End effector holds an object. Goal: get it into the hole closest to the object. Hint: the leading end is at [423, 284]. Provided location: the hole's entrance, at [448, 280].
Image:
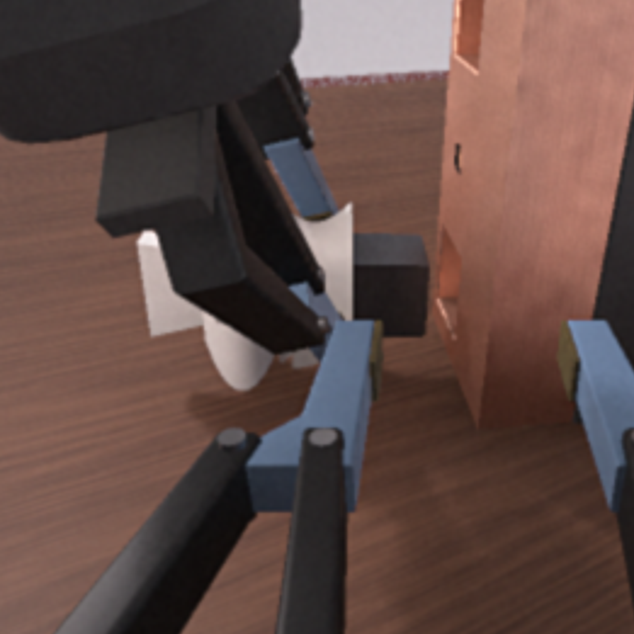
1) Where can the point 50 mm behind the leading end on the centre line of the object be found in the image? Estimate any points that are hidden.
[271, 284]

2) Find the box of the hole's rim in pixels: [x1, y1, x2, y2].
[437, 224, 461, 339]

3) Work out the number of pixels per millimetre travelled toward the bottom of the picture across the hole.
2.9

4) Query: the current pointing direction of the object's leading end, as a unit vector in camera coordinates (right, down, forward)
[0.99, -0.01, 0.14]

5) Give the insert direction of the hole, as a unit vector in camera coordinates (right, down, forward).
[0.98, -0.04, 0.20]

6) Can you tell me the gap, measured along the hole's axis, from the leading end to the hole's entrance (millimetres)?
9.3 mm

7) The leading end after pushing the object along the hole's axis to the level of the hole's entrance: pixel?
[451, 283]

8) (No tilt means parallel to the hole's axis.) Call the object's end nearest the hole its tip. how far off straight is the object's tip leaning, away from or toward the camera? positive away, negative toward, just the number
-4°

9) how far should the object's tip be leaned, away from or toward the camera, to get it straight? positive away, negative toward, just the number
+4°

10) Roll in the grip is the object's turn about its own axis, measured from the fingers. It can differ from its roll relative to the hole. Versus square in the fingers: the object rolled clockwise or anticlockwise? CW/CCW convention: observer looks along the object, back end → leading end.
anticlockwise

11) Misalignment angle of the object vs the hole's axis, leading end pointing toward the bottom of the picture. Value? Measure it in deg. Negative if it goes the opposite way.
2

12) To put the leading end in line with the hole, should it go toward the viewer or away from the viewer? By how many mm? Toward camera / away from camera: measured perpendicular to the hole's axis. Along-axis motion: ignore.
Unclear from this view: probably between 1.0 mm toward and 15.0 mm away. A closer look or another angle would help.

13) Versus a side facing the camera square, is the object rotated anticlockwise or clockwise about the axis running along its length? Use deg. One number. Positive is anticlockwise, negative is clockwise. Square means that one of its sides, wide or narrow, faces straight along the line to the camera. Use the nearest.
-26
